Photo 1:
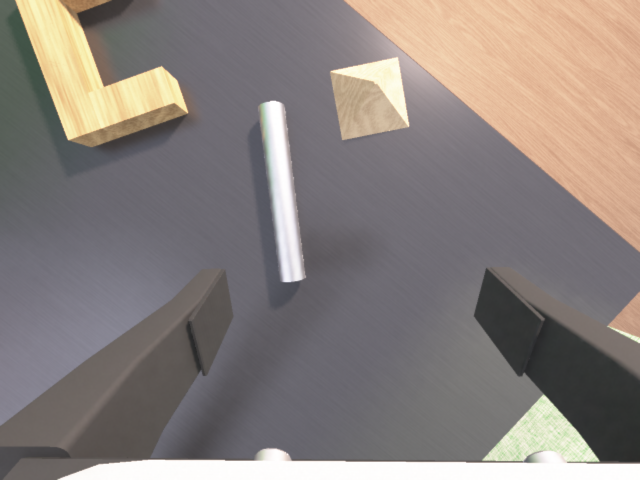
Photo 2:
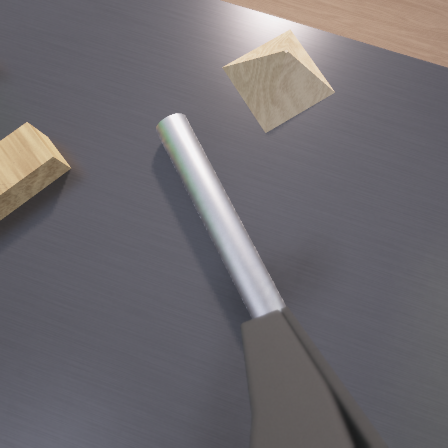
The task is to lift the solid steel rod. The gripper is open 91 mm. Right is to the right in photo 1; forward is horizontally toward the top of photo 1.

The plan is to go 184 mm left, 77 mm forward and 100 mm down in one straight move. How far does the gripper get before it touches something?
All the way
